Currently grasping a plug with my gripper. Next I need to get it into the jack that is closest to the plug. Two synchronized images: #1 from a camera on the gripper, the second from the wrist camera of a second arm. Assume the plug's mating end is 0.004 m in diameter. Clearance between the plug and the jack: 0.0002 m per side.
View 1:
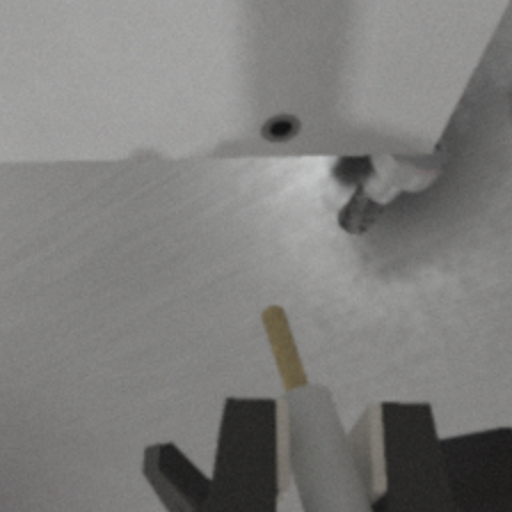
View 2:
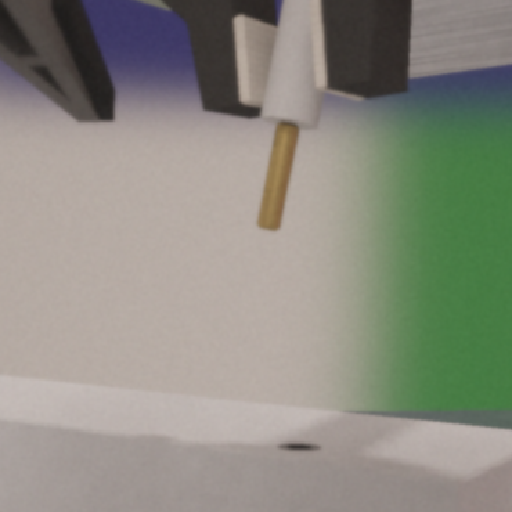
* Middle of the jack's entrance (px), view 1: (280, 128)
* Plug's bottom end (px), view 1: (271, 310)
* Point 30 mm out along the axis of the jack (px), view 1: (299, 266)
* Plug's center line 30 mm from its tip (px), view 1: (322, 466)
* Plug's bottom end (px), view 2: (267, 229)
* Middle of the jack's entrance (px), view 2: (299, 447)
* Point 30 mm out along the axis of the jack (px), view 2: (302, 269)
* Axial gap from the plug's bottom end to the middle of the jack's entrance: 36.5 mm
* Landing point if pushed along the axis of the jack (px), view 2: (263, 446)
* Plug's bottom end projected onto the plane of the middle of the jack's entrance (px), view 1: (251, 141)

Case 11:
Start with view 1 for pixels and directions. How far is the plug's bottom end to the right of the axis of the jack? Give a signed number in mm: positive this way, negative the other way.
-5.7

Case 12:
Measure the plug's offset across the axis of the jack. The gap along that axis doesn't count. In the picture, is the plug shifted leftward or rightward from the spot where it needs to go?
It's shifted leftward.

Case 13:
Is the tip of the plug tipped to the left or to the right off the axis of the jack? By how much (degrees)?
Left, 10°

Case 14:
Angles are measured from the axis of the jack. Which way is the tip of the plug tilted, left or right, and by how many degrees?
Left, 10 degrees

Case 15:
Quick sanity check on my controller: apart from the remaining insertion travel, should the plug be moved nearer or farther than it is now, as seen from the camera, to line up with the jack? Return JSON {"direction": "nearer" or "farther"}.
{"direction": "nearer"}

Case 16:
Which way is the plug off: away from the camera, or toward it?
away

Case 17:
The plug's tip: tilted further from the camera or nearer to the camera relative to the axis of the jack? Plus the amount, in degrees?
Further, 3°

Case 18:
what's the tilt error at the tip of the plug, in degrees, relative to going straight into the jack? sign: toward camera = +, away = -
-3°
